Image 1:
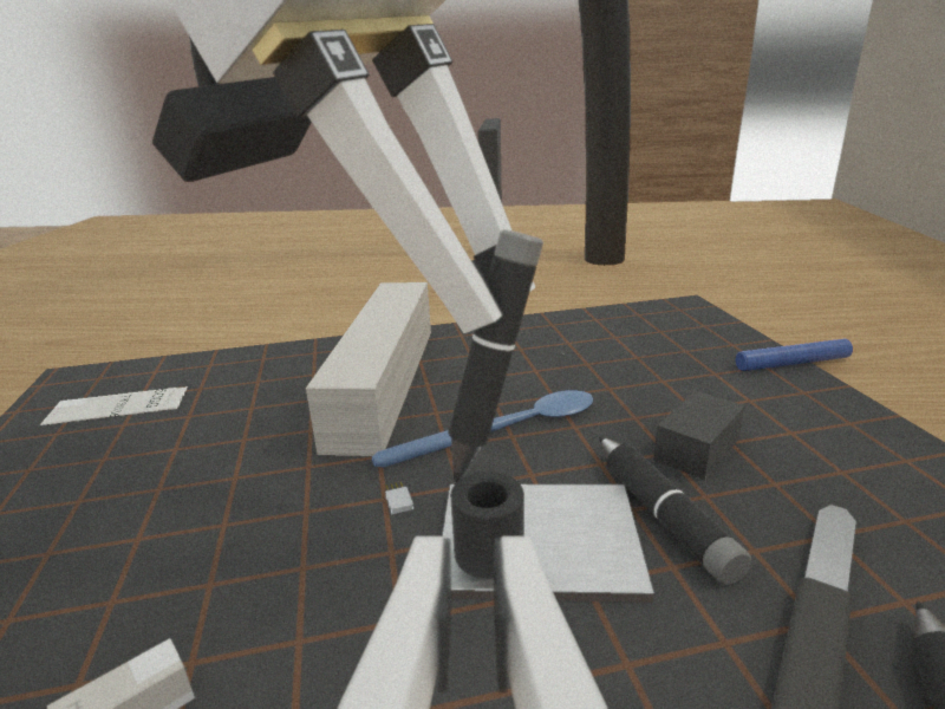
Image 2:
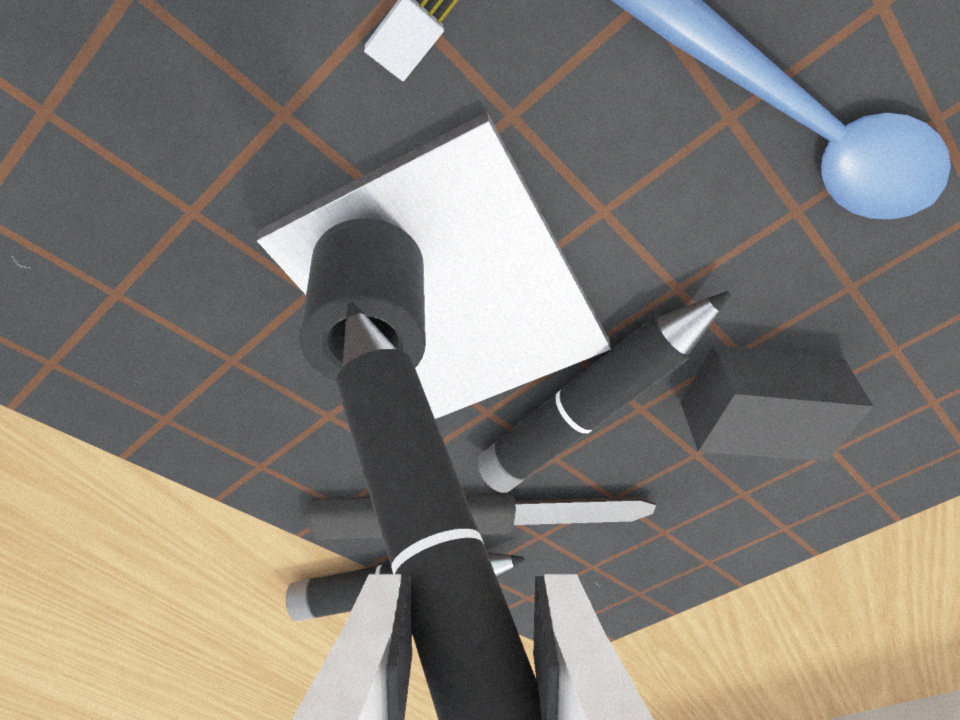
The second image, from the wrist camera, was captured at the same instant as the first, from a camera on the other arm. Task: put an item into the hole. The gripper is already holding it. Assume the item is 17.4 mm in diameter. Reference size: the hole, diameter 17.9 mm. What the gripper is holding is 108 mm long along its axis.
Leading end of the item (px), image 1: [455, 481]
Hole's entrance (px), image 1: [487, 492]
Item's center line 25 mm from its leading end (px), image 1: [470, 428]
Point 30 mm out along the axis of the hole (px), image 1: [485, 432]
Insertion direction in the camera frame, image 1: [0.04, 0.91, 0.42]
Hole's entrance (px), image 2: [363, 345]
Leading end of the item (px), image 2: [351, 304]
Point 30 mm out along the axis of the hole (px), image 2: [357, 438]
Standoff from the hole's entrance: 1.7 mm
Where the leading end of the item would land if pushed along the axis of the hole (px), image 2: [351, 300]
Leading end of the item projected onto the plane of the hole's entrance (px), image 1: [456, 484]

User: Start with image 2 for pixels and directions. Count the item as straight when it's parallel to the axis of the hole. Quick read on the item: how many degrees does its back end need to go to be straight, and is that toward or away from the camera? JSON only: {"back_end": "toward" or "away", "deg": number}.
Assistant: {"back_end": "toward", "deg": 7}

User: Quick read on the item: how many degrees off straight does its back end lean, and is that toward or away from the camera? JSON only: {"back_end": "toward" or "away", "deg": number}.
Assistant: {"back_end": "away", "deg": 7}

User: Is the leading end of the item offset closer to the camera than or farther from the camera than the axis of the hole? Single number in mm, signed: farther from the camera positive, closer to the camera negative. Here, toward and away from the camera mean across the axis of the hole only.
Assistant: -14.4

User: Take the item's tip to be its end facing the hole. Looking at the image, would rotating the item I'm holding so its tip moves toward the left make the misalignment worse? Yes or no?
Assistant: Yes

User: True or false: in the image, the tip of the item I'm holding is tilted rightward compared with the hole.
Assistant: False
